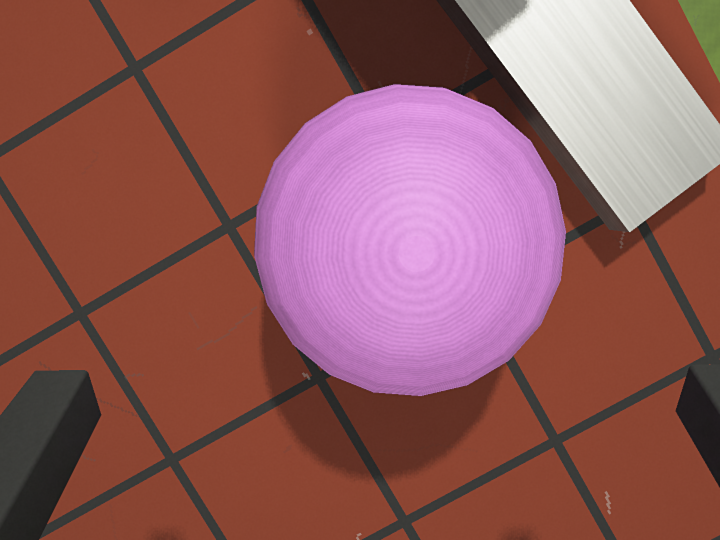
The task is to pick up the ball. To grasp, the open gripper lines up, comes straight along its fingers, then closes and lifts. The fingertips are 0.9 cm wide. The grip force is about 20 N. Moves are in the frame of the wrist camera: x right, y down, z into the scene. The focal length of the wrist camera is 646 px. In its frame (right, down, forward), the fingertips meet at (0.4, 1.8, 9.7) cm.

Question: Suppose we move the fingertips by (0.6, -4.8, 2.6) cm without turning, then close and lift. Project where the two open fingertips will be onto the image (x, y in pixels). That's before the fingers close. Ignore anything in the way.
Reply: (181, 116) and (644, 108)

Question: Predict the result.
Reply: It slips out as the fingers close.
